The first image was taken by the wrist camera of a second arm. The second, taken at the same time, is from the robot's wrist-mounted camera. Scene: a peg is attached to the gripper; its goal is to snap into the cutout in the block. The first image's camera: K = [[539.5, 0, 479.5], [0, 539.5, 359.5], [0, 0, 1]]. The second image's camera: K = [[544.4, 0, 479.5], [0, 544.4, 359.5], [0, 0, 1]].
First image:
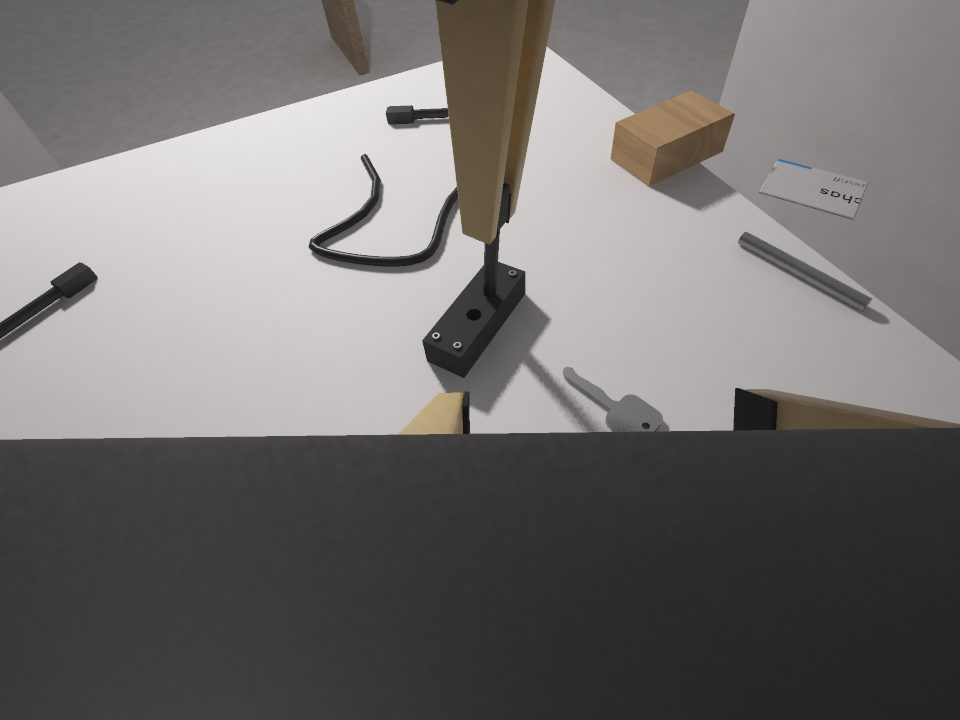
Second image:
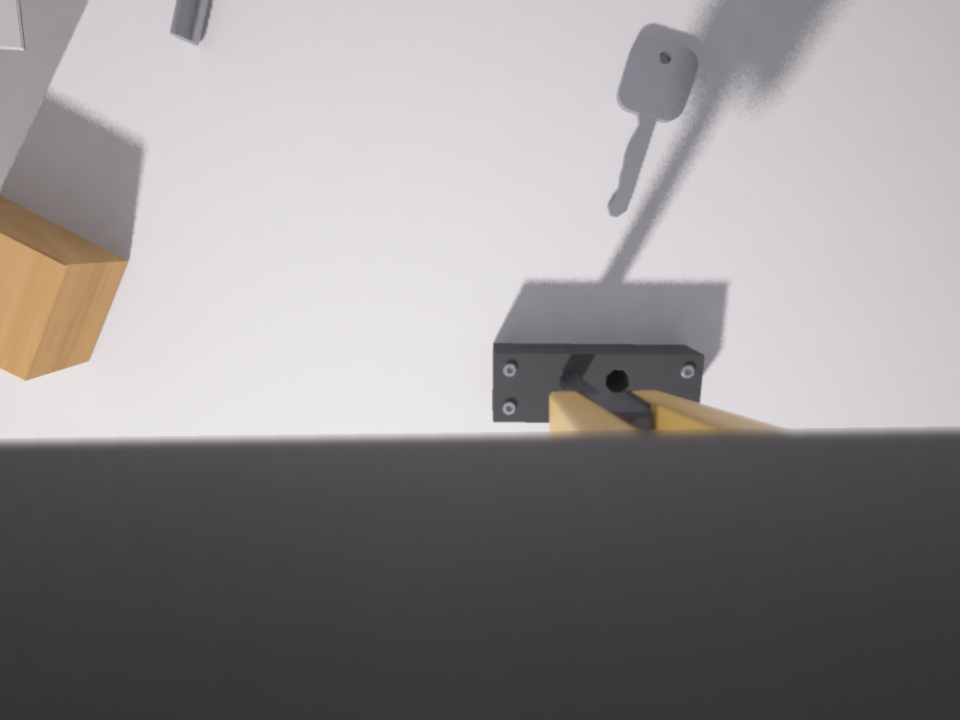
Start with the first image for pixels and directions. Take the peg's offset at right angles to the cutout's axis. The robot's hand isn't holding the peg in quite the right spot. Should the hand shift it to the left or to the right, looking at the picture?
It should shift it to the left.
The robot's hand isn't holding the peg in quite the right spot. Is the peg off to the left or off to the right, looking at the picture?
It's off to the right.
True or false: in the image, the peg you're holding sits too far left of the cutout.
False
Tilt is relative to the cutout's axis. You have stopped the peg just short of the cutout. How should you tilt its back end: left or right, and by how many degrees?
Left, 4°
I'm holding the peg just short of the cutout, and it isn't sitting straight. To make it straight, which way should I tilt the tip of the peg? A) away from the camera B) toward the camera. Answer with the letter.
B
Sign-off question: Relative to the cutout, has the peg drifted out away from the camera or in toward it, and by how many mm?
Out away from the camera, 13.6 mm
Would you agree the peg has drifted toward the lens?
No
